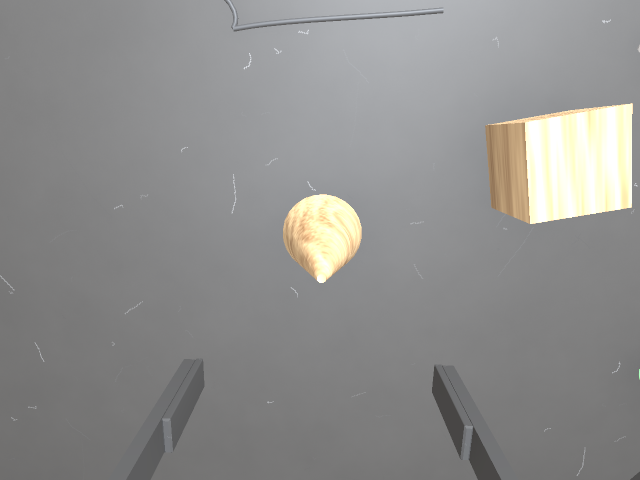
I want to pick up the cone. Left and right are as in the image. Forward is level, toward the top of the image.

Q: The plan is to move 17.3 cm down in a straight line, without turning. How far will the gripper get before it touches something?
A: About 16.2 cm
